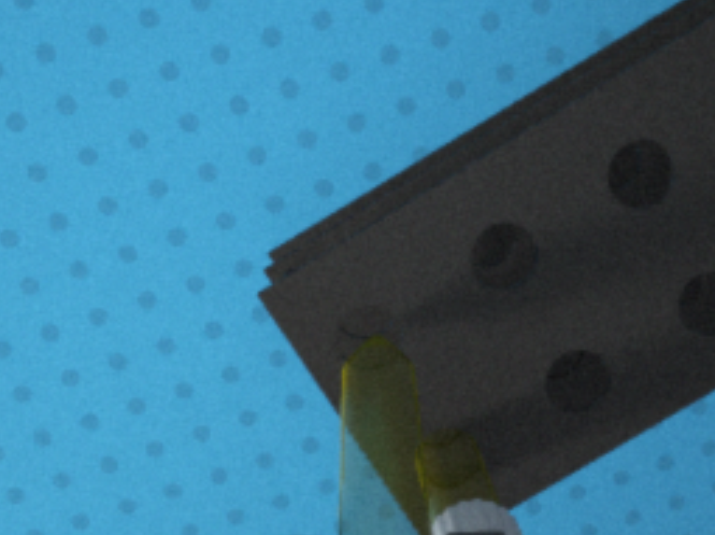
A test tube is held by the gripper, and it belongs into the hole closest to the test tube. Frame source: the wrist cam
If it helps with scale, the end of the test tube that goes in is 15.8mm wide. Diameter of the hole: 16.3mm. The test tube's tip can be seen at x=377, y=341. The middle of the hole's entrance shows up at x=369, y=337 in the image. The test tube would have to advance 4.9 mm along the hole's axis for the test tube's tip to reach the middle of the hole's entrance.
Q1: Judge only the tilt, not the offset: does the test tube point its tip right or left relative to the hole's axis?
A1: right

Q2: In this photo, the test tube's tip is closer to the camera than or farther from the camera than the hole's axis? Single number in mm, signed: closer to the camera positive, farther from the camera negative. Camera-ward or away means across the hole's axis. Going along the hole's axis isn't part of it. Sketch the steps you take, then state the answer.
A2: Tip at x=377, y=341, hole at x=369, y=337
Gap along the axis ≈ 4.9 mm
Pushed straight in, it lands at x=375, y=334
Its miss has a component of 1.9 px closer to the camera
Scale that way ≈ 4.04 px/mm
Offset = 1.9 / 4.04 = 0.5 mm
Final answer: 0.5

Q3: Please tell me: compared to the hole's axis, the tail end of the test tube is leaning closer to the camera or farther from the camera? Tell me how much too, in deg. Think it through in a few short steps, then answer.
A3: If it were straight, the test tube would be seen about 20° from end-on
It's seen about 32° from end-on
Its tail end leans 32 - 20 = 12° farther from the camera, so its tip points closer to the camera
Final answer: 12° farther

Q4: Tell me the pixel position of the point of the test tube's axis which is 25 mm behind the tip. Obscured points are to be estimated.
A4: x=379, y=406

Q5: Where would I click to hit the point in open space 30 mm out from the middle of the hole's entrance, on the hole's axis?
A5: x=377, y=386

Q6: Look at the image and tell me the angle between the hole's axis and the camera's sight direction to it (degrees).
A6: 19

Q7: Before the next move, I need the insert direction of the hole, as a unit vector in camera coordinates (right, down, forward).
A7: [-0.07, -0.21, 0.97]

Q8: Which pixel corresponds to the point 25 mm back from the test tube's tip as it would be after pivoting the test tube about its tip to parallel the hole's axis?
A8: x=385, y=383
